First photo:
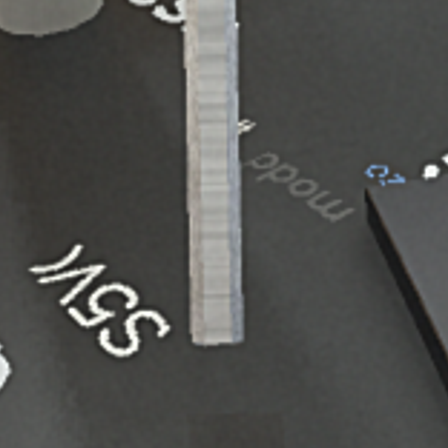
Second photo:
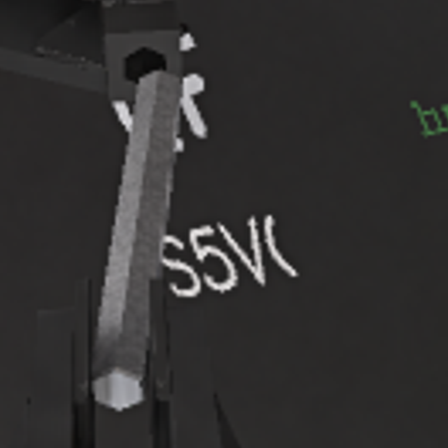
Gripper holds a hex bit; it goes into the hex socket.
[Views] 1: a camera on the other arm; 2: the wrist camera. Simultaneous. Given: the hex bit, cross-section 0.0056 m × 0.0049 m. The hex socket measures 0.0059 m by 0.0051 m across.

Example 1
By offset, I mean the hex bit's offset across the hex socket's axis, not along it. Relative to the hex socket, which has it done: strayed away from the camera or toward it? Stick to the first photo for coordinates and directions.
away
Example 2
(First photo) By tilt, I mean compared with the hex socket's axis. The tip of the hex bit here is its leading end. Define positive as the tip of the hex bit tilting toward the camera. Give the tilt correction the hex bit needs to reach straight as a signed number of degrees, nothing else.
9.3
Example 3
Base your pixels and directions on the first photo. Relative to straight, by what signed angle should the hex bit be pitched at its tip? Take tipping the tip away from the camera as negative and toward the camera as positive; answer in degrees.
+9.3°
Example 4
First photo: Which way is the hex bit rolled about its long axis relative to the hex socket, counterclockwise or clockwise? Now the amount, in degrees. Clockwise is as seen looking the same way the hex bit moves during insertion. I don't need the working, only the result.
Counterclockwise, 2.0°
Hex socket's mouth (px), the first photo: (234, 414)
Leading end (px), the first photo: (217, 344)
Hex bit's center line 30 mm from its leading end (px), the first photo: (211, 73)
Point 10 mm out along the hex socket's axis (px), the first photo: (232, 322)
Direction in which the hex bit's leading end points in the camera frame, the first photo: [0.02, 0.99, 0.10]
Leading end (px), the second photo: (160, 87)
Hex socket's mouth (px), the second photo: (144, 66)
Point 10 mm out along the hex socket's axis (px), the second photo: (151, 110)
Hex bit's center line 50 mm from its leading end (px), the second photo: (118, 381)
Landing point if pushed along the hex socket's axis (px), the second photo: (155, 54)
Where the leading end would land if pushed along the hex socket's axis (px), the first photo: (219, 414)
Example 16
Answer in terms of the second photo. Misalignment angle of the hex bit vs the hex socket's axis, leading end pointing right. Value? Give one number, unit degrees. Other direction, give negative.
+9.3
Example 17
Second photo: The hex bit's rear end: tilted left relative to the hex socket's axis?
Yes
